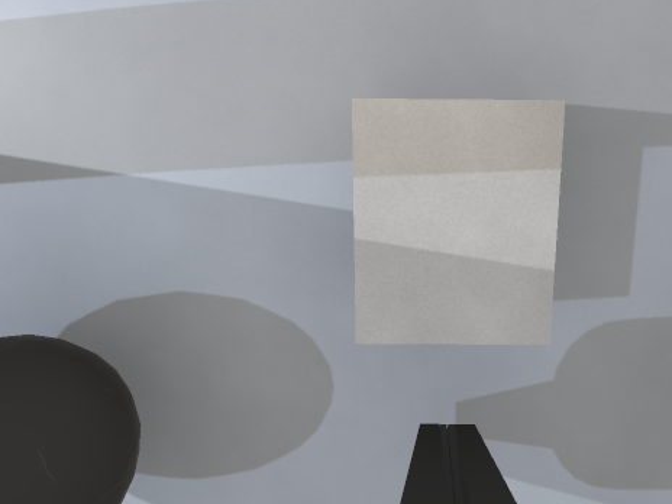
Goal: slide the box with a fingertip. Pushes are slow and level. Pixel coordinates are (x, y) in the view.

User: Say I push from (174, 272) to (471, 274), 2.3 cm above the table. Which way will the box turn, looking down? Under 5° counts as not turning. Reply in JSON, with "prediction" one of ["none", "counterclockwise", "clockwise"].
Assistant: {"prediction": "counterclockwise"}
